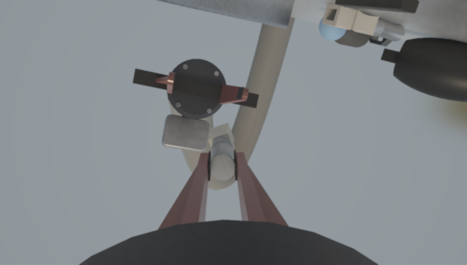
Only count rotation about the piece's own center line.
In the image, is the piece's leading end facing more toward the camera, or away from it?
away

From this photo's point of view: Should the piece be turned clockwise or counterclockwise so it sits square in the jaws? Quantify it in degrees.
clockwise, 18 deg
